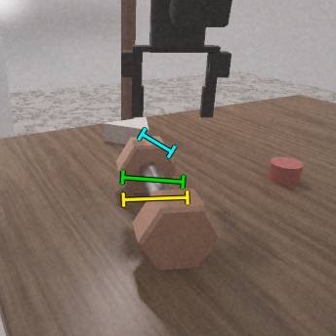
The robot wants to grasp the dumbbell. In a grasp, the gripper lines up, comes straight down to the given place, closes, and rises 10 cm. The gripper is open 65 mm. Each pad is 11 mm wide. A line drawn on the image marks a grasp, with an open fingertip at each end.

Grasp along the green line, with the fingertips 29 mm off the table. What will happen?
It swings in the fingers, since they grip too far from its center of mass.
